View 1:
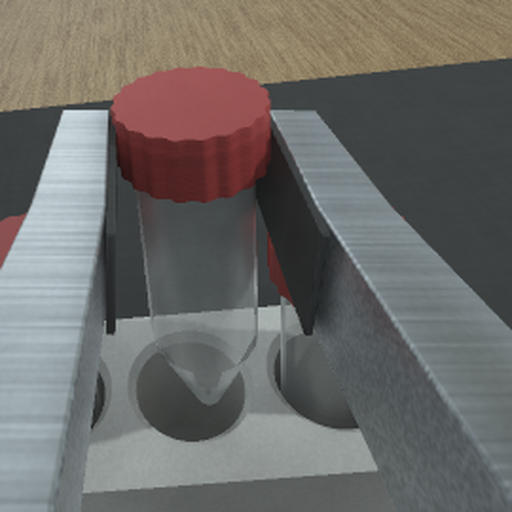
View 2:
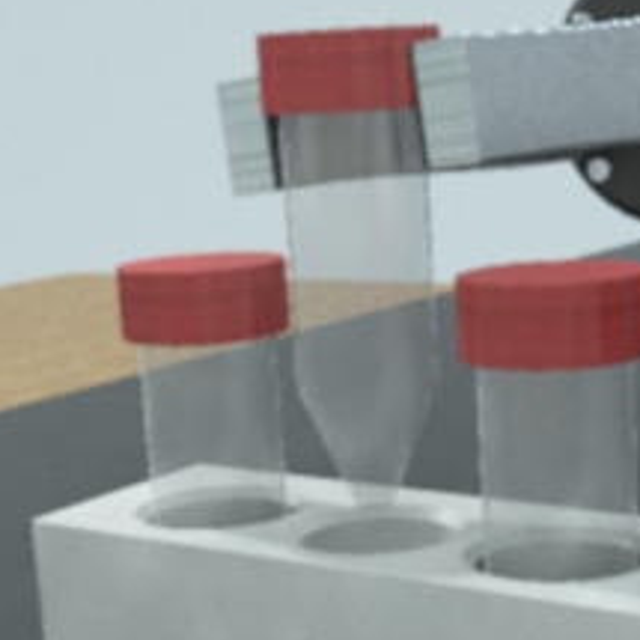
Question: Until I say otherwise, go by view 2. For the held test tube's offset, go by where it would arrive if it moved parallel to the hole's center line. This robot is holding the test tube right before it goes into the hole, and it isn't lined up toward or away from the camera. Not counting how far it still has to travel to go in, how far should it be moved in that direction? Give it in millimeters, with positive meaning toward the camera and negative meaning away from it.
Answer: +6 mm

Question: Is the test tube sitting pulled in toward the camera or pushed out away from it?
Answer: Pushed out away from the camera, 6 mm.

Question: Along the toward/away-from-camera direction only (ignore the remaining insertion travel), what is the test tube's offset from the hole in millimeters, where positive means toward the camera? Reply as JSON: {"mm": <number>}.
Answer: {"mm": -6}
